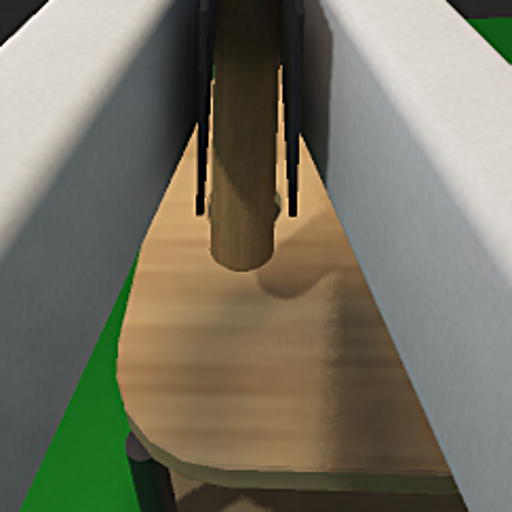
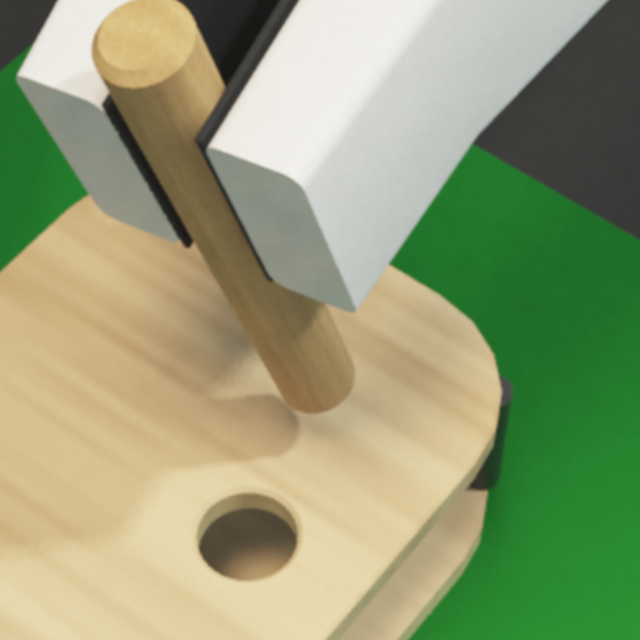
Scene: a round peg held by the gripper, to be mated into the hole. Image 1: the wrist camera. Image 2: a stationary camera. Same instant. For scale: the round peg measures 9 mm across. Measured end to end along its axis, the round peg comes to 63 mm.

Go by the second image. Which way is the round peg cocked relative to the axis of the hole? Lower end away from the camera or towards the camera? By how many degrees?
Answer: 7° away
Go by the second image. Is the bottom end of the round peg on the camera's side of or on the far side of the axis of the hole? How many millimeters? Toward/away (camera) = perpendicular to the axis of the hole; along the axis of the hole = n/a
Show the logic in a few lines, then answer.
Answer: The second image: lower end at (318, 381), hole at (247, 533)
The first image: lower end at (241, 255), hole at (244, 204)
Let g be the gap along the axis, d the offset away from the second image's camera, and s the offset to the right in the second image
s ≈ 9.1 mm
In the second image it looks 16.5 mm out along the axis: 0.51 g + 0.86 d - 0.04 s = 16.5
In the first image it looks -6.6 mm out along the axis: 0.68 g - 0.65 d - 0.34 s = -6.6
Solving: g = 8.7 mm, d = 14.5 mm
=> 14.5 mm to the far side
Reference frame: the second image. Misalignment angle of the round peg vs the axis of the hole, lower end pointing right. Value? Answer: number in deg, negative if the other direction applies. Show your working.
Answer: Lower end at (318, 381)
50 mm back along its center line: (186, 124)
If it were straight, that would be at (313, 56)
The difference has a component of 130.3 px left
At about 11.31 px/mm, that's 130.3 / 11.31 = 11.5 mm
Its top leans asin(11.5 / 50) = 13° that way, so its lower end points right
=> 13
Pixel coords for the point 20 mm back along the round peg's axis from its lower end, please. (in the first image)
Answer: (245, 127)
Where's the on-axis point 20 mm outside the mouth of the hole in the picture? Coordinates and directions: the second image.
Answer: (238, 437)
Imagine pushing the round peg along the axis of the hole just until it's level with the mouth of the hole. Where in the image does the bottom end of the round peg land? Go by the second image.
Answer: (319, 424)
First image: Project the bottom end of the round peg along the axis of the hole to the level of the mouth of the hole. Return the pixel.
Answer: (248, 297)
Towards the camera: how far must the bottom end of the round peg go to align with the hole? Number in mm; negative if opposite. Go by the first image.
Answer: -17.0
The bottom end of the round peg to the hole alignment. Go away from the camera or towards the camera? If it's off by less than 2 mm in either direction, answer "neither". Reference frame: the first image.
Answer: away
